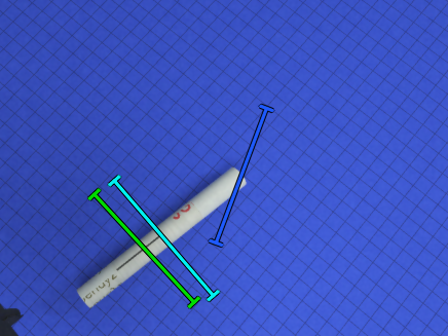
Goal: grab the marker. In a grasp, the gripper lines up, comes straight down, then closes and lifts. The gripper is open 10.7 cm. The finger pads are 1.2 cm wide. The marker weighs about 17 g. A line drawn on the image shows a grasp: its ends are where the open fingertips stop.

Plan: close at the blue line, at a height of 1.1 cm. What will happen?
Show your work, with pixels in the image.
Open fingertips: (216, 242) and (266, 108)
Way in: clear.
The fingers overlap it by 0.5 cm from their tips.
They only catch its edge, so the first finger pushes it aside.
Answer: A finger catches its edge, and pushes it aside.
